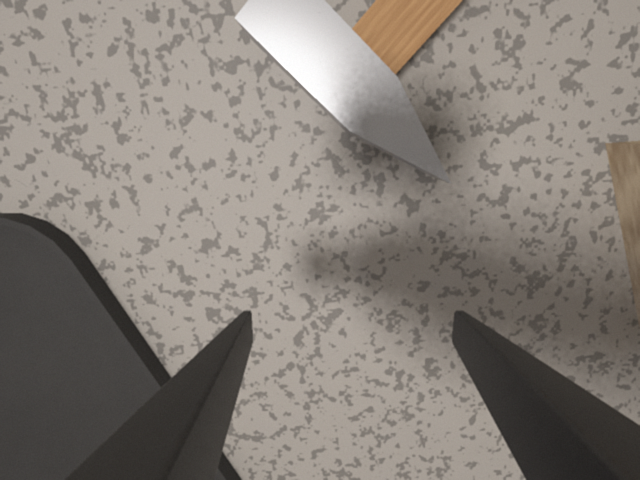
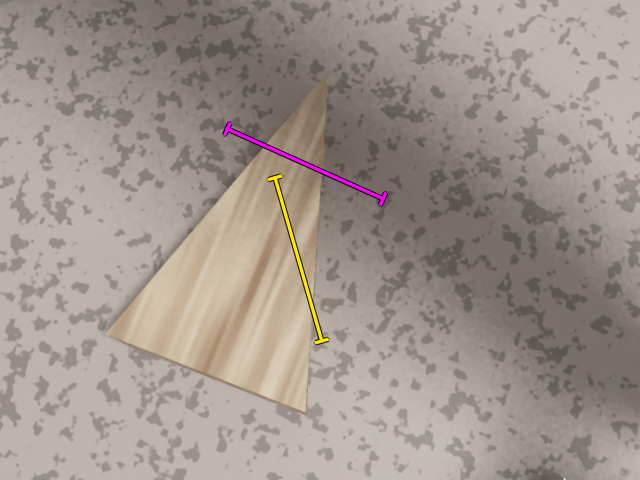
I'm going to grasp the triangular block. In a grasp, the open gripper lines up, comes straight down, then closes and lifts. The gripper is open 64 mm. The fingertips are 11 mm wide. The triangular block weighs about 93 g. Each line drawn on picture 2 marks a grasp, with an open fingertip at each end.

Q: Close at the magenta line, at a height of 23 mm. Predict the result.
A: It's held firmly, and lifts cleanly.

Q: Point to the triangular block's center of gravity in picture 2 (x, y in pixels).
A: (251, 276)
